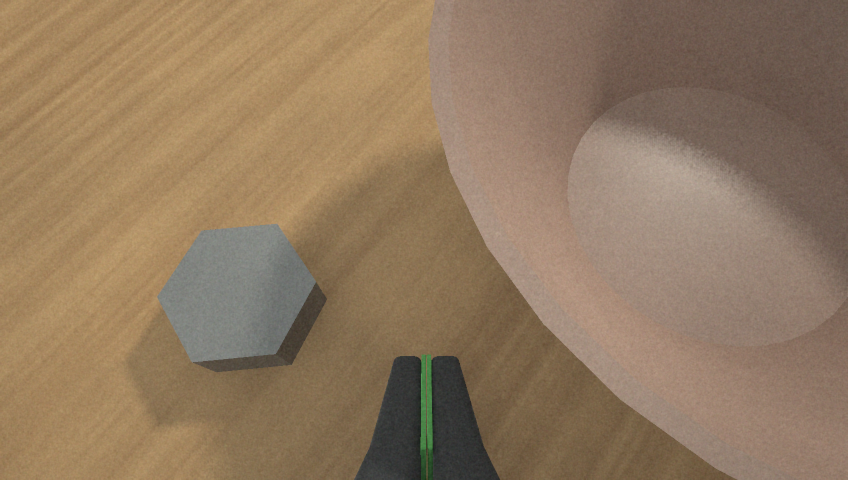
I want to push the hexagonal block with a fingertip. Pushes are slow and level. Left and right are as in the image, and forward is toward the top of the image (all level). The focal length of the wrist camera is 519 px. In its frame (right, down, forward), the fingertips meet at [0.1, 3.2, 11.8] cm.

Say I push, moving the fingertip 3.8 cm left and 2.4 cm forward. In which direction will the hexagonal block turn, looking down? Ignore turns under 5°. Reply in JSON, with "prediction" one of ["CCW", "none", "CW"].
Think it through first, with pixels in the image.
The push goes from [426, 379] to [270, 281].
In the image, it goes mostly left.
The center of mass is at [246, 298].
The push's line passes above the center of mass.
Pushing left, above the center of mass, turns it counterclockwise.
Answer: {"prediction": "CCW"}
